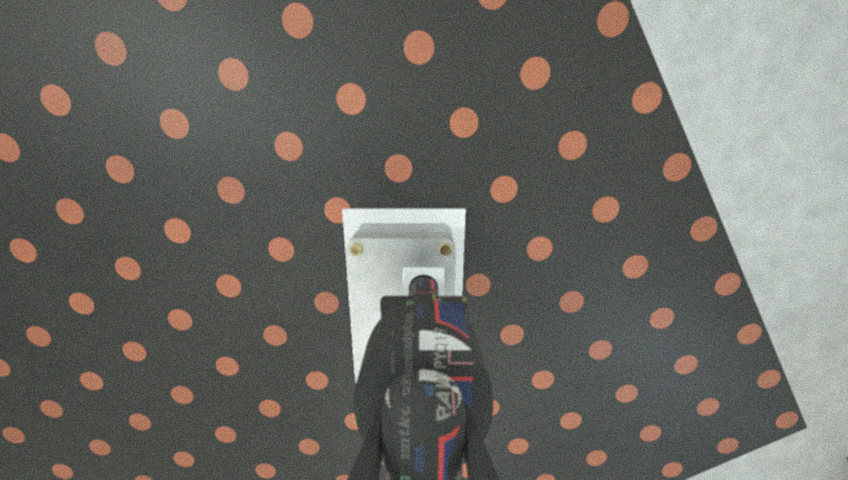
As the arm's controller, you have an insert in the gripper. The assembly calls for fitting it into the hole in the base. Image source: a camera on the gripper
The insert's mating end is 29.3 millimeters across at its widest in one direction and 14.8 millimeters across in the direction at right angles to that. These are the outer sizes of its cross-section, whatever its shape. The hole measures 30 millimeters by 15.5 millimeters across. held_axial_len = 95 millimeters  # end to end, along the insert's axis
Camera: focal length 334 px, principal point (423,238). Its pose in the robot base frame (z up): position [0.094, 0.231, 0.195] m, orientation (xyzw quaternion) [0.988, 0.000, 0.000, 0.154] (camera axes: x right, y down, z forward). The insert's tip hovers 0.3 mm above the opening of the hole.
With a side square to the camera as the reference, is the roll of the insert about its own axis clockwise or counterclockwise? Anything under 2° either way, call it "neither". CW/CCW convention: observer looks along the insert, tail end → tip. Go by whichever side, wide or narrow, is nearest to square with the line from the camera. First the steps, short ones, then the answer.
Across its tip, its midline runs from (410,301) to (436,301)
Square to the camera, that would run from (410,301) to (436,301)
So it's rolled about 0°
So: neither
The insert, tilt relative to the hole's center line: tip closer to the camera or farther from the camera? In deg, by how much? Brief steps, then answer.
Tip at (423,301)
50 mm back along its center line: (423,363)
If it were straight, that would be at (423,363)
The difference has a component of 0.0 px closer to the camera
At about 2.2 px/mm, that's 0.0 / 2.2 = 0.0 mm
Its tail end leans asin(0.0 / 50) = 0° that way
So: 0°
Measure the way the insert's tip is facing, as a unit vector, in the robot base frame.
[0.00, 0.00, -1.00]
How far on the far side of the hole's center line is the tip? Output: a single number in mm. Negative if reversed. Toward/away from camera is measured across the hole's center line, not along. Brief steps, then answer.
Tip at (423,301), hole at (423,300)
Gap along the axis ≈ 0.3 mm
Pushed straight in, it lands at (423,300)
Its miss has a component of 0.0 px closer to the camera
Scale that way ≈ 1.71 px/mm
Offset = 0.0 / 1.71 = 0.0 mm
So: 0.0
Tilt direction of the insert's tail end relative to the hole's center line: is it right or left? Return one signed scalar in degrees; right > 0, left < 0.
0
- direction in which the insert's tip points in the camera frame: [0.00, -0.30, 0.95]
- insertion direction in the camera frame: [0.00, -0.30, 0.95]
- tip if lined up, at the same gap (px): (423,301)
